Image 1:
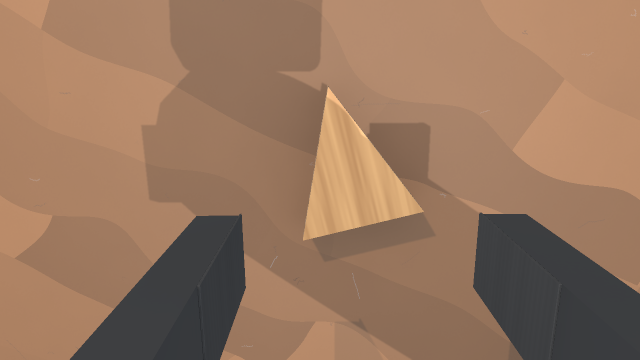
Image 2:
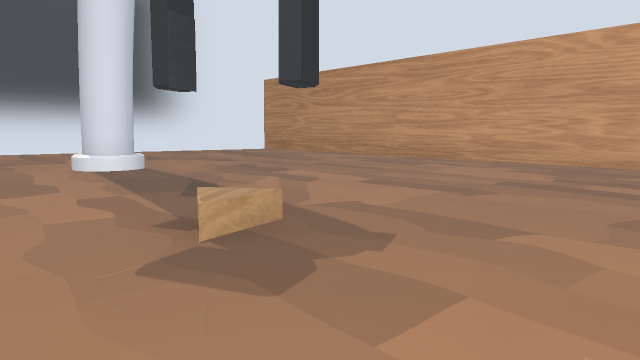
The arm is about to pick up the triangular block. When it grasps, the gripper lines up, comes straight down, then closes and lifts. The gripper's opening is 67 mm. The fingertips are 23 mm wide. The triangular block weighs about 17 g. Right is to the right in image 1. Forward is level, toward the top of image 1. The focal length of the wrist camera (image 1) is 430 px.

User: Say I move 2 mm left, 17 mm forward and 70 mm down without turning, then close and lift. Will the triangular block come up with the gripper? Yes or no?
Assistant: Yes
